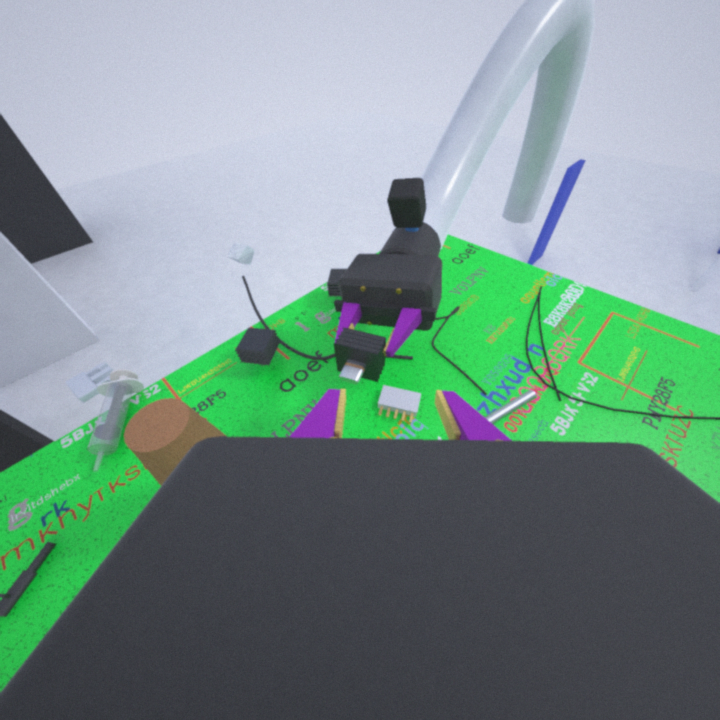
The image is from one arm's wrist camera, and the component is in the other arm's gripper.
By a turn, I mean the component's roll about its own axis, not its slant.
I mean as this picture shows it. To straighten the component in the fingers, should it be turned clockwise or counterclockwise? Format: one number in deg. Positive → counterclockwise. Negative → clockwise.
8
